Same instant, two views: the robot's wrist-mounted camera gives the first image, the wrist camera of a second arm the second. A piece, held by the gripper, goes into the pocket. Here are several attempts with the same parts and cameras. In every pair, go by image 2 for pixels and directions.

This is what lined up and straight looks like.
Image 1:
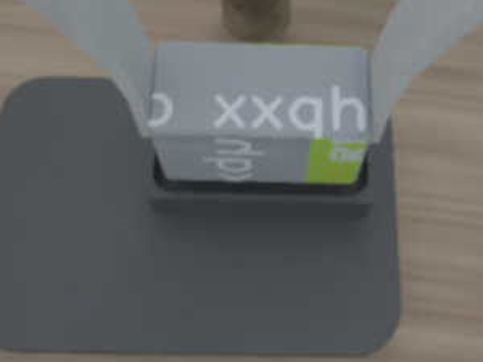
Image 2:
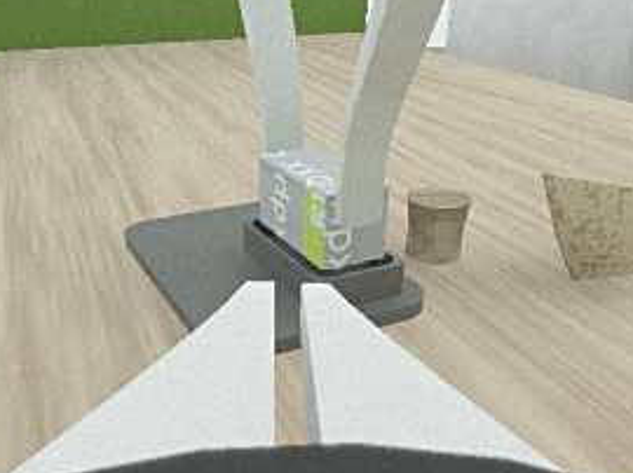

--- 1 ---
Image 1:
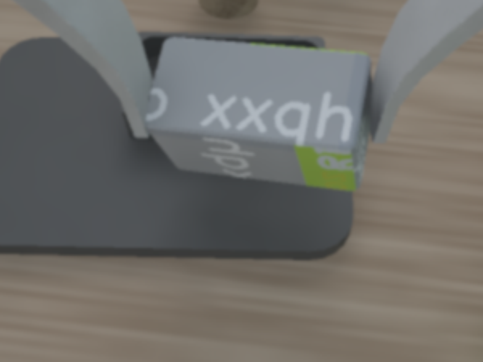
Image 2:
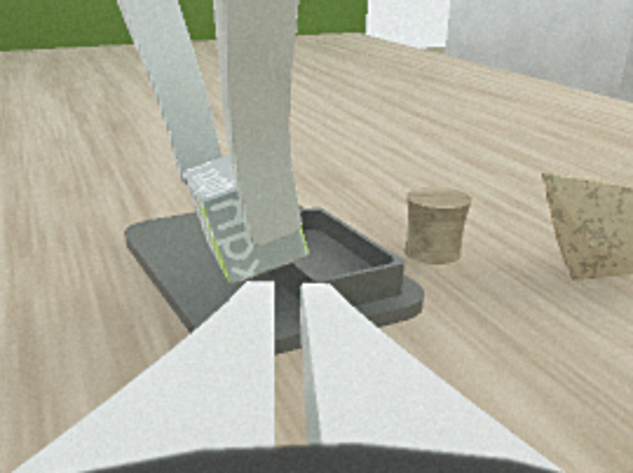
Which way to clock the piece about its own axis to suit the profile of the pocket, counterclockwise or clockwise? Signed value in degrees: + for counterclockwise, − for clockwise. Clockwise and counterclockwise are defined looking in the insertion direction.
12
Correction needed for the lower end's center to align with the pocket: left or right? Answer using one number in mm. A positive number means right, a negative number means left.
21.0
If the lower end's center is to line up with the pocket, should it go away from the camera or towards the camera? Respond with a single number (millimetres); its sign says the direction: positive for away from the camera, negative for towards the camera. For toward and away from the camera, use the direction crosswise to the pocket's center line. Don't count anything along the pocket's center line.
26.1

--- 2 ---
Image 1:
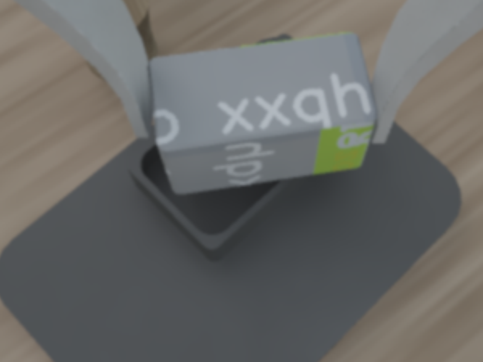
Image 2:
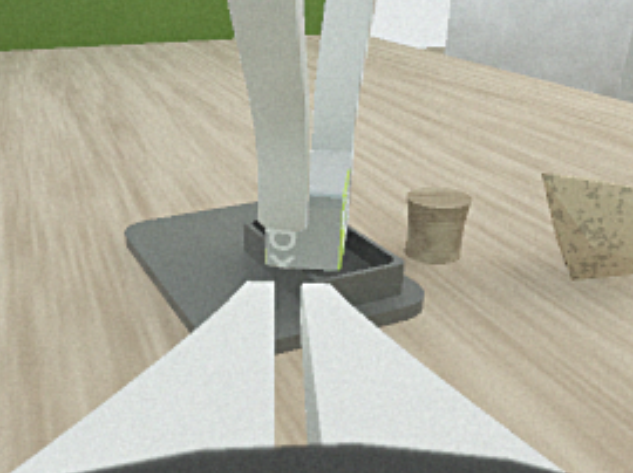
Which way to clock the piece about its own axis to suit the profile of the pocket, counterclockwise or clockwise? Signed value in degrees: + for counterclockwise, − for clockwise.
35
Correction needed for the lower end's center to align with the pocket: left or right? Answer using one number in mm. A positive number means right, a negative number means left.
2.8
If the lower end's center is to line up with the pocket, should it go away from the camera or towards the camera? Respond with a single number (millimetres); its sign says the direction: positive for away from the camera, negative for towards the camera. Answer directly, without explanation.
2.4

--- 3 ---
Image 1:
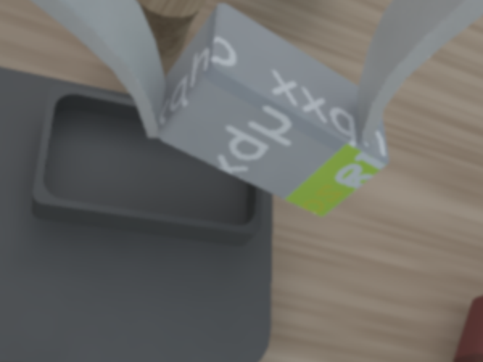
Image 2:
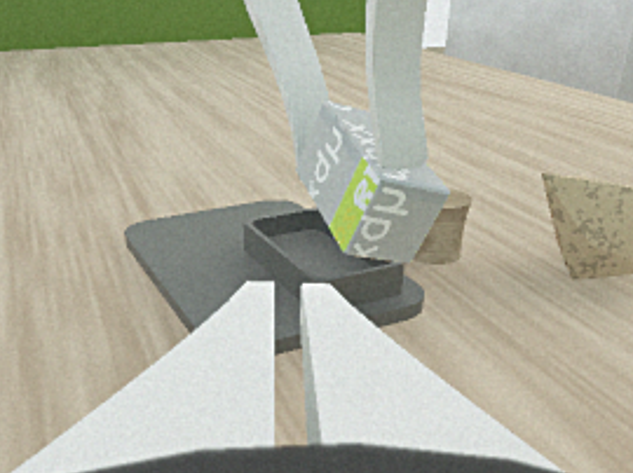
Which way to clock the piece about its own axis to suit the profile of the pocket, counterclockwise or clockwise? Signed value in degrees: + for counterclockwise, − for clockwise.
8
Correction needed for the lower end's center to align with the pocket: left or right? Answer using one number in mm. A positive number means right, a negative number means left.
-9.7
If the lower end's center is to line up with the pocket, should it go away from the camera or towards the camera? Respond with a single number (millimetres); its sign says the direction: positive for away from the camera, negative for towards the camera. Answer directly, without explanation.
16.4

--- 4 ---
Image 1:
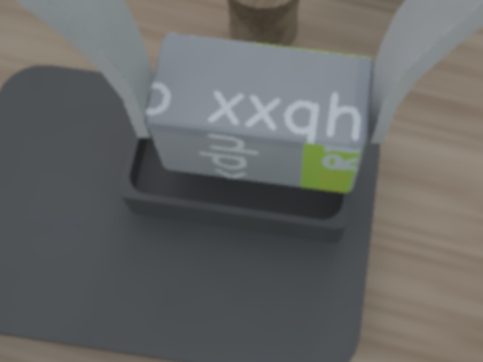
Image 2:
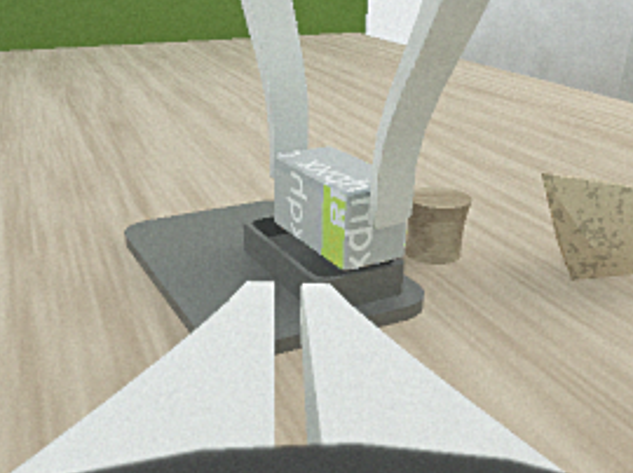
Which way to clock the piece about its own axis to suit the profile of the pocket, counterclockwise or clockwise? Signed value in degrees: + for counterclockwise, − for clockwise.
-1
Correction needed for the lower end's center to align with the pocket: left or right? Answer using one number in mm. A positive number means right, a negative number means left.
-5.8
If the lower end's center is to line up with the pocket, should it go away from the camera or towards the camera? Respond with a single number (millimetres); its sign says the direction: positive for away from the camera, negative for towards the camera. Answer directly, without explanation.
2.3

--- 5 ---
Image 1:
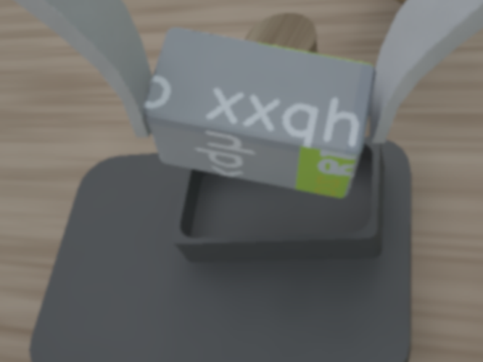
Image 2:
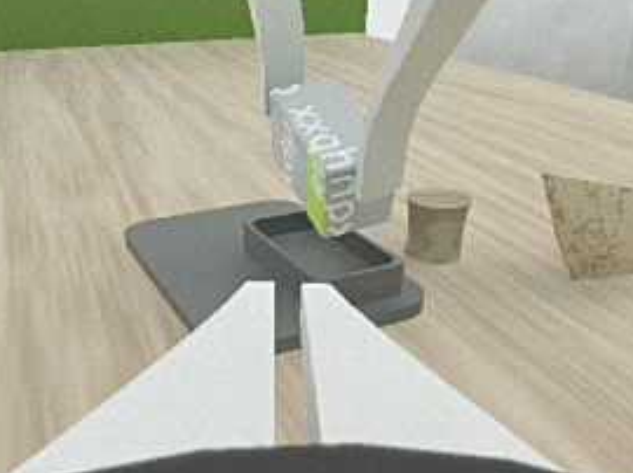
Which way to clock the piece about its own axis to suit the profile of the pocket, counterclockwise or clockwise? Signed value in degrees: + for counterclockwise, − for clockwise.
7
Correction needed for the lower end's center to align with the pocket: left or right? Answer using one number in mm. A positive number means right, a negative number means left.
-2.7
